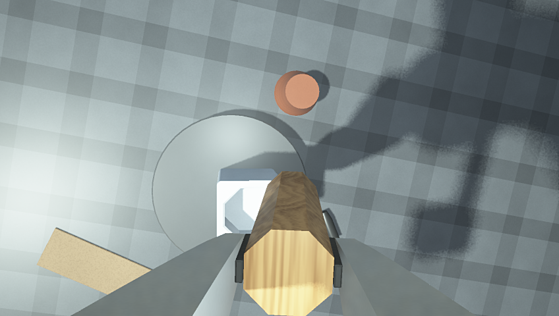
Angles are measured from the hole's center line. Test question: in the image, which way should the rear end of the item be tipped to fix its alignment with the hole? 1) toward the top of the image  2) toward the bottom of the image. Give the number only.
1
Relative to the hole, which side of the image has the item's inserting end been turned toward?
Right
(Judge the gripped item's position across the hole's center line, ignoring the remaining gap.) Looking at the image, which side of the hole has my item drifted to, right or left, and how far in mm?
Right, 21 mm
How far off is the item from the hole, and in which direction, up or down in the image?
12 mm up
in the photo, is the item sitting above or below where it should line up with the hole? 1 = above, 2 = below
1
